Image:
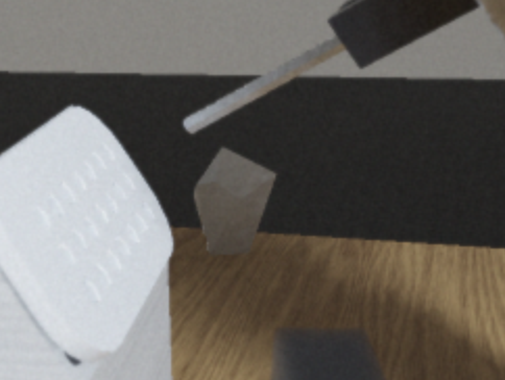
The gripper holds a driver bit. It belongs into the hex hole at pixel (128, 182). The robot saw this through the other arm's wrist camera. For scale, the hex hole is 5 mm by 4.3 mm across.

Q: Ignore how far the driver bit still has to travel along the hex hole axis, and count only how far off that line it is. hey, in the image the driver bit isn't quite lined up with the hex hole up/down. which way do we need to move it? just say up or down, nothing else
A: down
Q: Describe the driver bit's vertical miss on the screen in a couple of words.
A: Too far up
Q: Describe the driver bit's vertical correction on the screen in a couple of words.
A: Move it down
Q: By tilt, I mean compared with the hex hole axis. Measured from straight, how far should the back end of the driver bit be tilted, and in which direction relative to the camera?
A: 20°, away from the camera
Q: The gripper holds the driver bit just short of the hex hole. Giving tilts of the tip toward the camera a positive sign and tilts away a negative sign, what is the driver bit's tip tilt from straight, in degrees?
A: -20°
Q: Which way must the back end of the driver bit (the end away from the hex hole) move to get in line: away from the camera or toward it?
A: Away from the camera
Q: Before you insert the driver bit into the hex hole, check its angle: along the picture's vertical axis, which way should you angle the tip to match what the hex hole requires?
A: Down
